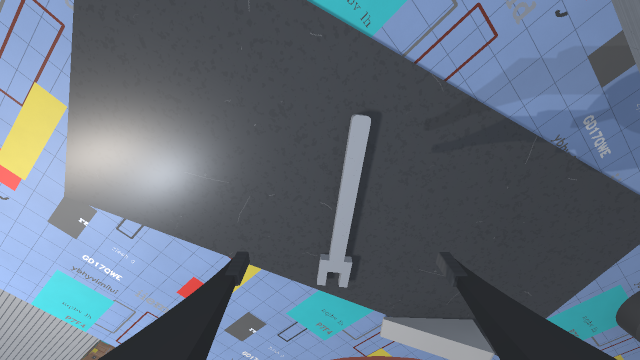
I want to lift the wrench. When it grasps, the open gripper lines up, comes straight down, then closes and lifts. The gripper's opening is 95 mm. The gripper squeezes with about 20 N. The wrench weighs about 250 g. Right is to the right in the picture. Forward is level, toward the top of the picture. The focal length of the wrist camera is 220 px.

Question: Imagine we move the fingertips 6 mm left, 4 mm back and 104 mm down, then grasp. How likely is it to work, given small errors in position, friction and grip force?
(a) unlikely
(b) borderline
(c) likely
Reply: c

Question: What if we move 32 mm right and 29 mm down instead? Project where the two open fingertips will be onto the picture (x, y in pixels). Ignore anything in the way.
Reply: (314, 224) and (465, 225)

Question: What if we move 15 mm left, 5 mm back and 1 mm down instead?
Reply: (223, 261) and (404, 262)

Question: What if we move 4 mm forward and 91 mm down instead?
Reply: (280, 181) and (387, 181)

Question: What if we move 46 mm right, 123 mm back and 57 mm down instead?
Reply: (331, 318) and (431, 319)
